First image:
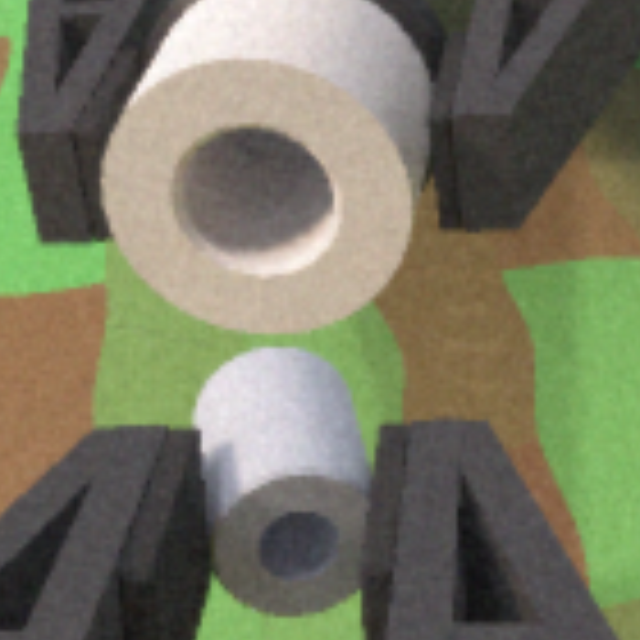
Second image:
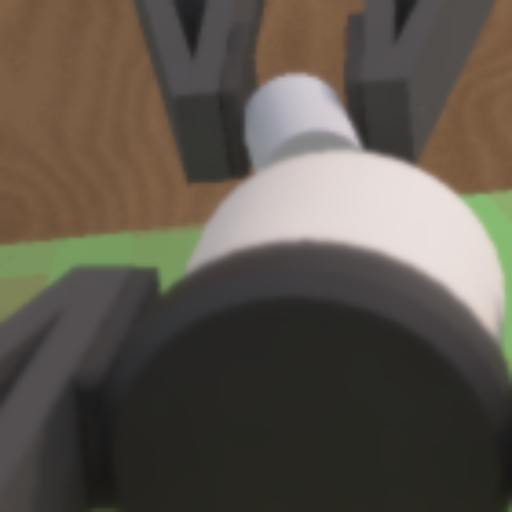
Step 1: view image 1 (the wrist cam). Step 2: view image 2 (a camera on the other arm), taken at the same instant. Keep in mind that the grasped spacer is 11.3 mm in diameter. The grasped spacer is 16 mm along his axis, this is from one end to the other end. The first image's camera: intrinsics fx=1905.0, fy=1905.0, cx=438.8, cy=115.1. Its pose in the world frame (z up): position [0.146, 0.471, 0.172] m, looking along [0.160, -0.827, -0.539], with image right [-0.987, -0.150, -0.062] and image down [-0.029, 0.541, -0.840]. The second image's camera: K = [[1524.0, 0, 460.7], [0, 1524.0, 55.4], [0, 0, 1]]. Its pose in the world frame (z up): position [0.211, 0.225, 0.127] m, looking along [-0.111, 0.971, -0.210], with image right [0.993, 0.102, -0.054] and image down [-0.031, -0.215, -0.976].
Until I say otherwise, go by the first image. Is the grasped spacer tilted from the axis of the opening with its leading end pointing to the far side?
Yes
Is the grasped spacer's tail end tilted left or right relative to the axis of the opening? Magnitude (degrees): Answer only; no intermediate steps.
14 deg right
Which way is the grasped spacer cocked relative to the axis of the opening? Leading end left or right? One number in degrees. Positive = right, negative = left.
-14
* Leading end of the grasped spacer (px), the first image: [274, 417]
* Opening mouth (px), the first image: [256, 201]
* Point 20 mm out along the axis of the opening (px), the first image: [204, 330]
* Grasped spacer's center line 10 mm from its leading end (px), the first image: [289, 495]
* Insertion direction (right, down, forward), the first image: [0.11, -0.44, 0.89]
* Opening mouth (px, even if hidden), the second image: [347, 297]
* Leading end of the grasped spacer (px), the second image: [315, 179]
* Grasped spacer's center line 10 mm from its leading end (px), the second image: [300, 140]
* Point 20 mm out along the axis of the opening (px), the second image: [370, 199]
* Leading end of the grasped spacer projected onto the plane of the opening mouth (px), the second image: [269, 315]
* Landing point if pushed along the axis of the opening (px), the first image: [336, 217]
